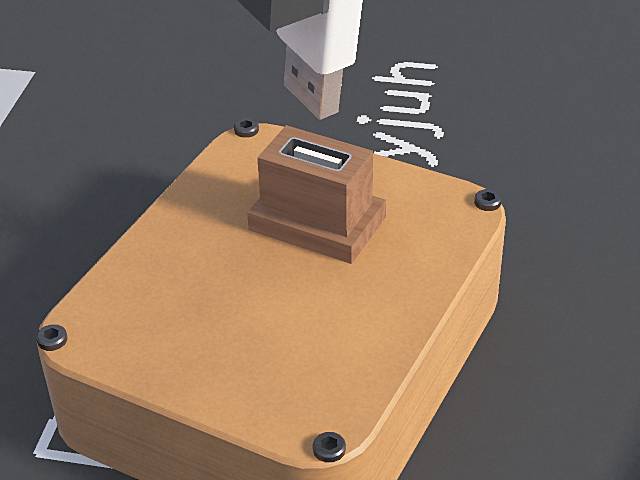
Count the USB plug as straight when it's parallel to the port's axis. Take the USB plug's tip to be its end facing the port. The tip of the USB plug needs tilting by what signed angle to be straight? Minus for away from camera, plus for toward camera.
+5°
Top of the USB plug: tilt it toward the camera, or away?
Away
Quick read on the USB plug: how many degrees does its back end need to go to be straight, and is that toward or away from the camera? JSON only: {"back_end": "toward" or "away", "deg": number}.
{"back_end": "away", "deg": 5}
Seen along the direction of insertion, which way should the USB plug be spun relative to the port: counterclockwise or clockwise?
It should be spun counterclockwise.
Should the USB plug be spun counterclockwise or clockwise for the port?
Counterclockwise
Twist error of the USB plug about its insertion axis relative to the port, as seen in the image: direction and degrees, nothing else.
clockwise 27°
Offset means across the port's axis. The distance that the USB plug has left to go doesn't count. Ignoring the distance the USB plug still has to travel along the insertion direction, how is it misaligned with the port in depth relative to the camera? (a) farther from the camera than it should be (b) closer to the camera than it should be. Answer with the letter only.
a
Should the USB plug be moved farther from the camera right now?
No
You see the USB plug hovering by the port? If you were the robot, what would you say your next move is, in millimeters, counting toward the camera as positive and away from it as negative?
+4.8 mm
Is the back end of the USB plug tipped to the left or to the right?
right
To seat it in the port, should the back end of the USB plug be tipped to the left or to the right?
left
